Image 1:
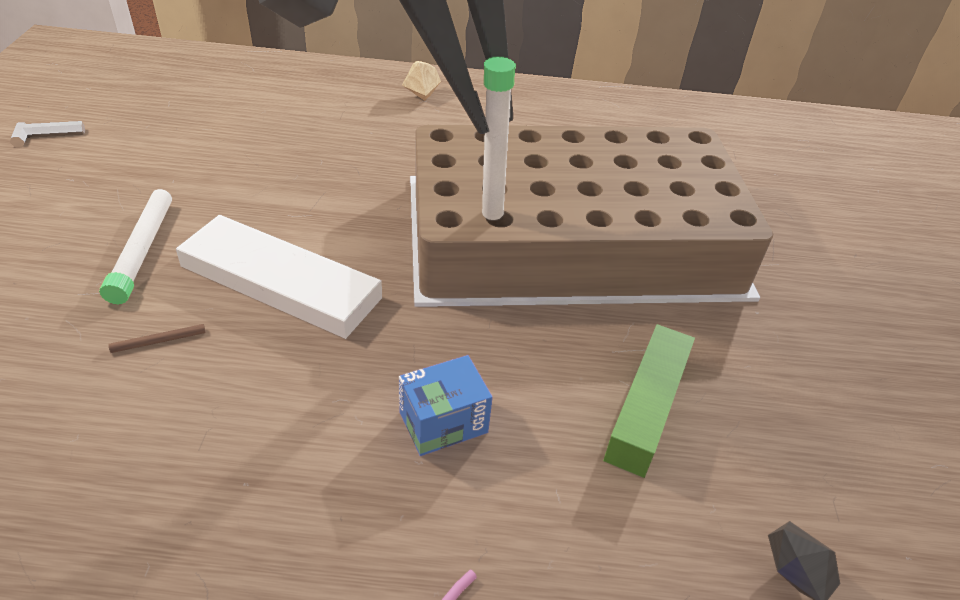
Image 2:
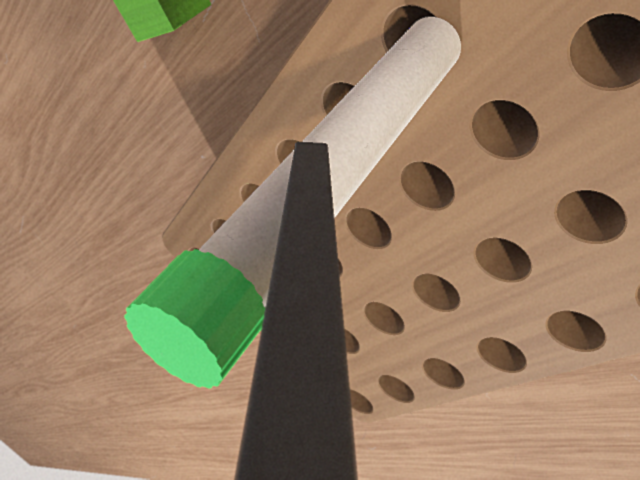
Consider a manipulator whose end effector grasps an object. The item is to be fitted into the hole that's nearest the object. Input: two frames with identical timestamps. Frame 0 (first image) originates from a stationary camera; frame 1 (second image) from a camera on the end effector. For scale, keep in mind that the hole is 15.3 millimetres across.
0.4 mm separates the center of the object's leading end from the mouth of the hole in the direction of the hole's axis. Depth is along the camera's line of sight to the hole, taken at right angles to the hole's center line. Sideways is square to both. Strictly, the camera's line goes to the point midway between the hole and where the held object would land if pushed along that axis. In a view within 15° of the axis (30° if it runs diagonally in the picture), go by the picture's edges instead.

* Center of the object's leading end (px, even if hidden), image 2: [435, 42]
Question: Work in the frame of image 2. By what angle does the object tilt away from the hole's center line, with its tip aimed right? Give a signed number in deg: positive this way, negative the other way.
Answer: 0
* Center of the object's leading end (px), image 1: [492, 213]
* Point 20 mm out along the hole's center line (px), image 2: [373, 82]
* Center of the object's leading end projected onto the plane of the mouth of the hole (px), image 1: [492, 214]
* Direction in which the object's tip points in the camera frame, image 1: [-0.02, 0.71, 0.70]
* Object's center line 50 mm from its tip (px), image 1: [496, 138]
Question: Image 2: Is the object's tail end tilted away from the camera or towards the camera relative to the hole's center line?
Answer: Towards
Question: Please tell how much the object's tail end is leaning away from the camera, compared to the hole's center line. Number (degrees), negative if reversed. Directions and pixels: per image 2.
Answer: -2
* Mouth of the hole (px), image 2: [413, 39]
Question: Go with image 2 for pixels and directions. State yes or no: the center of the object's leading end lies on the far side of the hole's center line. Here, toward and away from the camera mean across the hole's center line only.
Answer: No
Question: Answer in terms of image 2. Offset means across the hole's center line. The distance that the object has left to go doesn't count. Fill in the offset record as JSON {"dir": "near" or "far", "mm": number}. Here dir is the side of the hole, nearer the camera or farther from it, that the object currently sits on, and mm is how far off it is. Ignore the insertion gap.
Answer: {"dir": "near", "mm": 4}
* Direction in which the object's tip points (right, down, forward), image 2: [0.48, -0.62, 0.62]
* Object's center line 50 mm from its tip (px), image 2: [327, 167]
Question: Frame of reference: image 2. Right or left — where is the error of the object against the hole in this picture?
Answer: Right
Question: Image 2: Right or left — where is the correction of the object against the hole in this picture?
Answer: Left
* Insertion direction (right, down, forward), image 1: [-0.06, 0.71, 0.70]
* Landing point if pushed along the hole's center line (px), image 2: [436, 42]
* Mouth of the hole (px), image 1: [499, 218]
